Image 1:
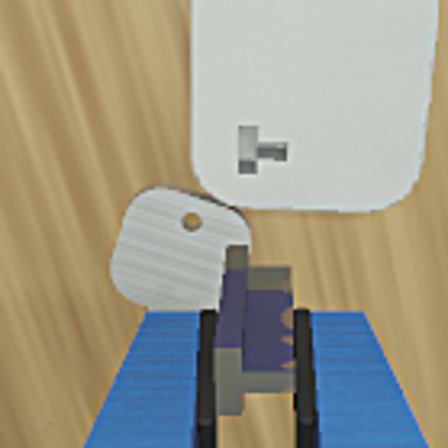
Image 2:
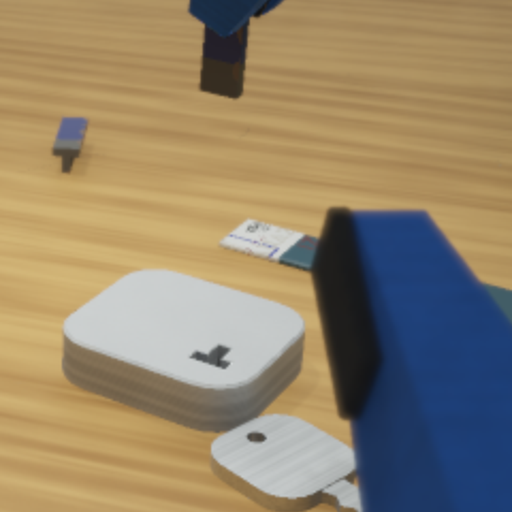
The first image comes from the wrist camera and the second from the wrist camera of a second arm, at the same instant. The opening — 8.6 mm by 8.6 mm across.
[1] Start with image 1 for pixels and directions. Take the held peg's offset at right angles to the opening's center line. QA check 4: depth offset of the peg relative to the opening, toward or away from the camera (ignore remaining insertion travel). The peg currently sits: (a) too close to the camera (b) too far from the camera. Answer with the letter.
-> a

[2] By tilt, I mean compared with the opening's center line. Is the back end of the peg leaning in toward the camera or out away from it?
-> away
